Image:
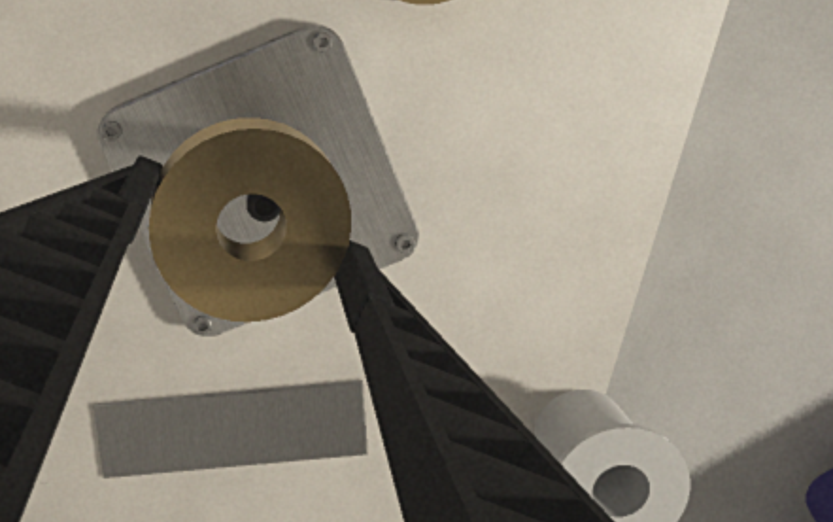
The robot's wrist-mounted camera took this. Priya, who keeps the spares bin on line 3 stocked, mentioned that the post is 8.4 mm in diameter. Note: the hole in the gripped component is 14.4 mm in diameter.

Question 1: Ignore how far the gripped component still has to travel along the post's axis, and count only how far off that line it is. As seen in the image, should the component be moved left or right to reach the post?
Right

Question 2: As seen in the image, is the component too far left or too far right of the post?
Too far left

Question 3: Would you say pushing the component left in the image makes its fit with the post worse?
Yes

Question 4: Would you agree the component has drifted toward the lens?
Yes

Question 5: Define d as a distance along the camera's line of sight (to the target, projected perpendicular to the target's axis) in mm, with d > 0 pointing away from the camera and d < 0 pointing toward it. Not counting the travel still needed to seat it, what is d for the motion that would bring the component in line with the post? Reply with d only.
2

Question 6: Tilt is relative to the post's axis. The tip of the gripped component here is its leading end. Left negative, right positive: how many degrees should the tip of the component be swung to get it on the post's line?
5.1°

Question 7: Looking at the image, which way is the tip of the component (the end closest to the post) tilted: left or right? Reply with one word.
left
